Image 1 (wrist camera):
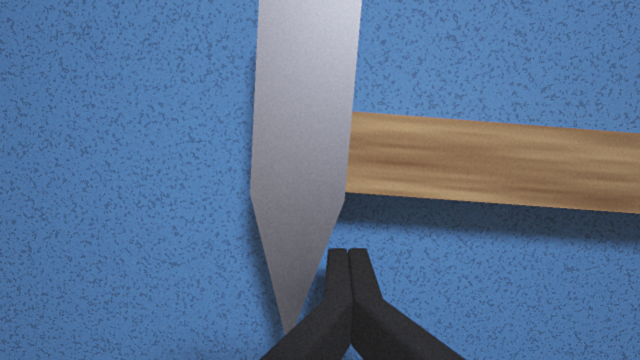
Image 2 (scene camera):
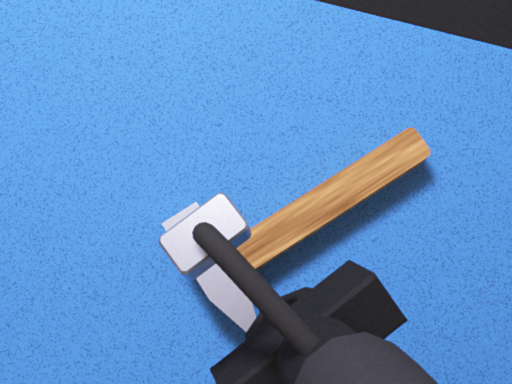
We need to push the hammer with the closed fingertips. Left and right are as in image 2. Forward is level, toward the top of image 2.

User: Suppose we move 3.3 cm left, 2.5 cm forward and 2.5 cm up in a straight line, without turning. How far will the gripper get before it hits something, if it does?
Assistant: About 0.6 cm
